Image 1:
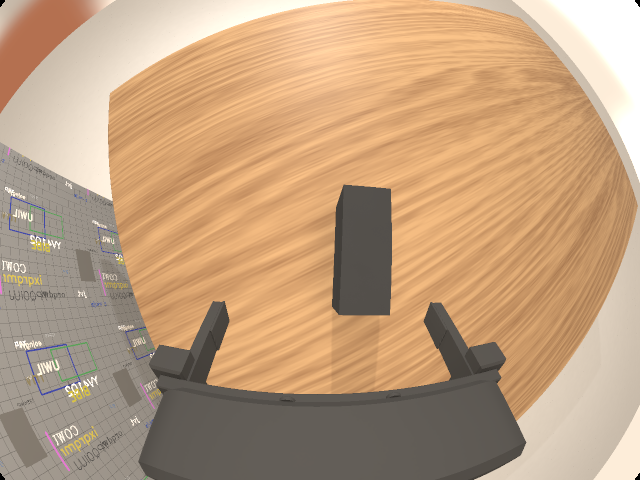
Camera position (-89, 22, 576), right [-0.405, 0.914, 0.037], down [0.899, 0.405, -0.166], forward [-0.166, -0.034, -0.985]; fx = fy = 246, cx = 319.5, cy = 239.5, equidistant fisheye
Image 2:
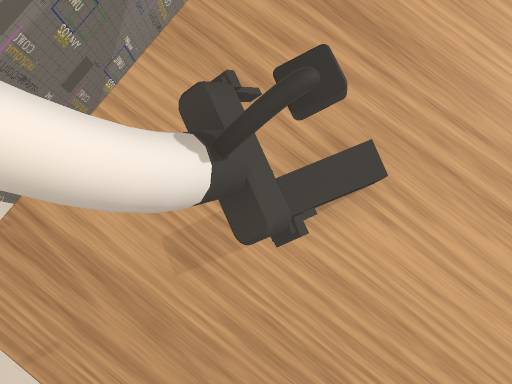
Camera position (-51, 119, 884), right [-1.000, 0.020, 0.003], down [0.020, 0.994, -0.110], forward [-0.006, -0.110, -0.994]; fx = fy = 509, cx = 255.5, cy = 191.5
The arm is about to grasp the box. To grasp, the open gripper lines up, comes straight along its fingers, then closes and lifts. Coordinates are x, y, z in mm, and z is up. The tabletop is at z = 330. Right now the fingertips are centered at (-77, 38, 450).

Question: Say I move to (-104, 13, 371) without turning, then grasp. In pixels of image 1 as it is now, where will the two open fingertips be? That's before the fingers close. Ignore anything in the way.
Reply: (245, 259) and (371, 261)

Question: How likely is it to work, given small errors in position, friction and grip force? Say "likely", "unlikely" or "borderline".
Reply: unlikely

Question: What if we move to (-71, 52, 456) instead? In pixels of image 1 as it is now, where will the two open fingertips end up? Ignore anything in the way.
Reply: (242, 335) and (447, 331)

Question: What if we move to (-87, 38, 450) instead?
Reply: (235, 293) and (433, 293)
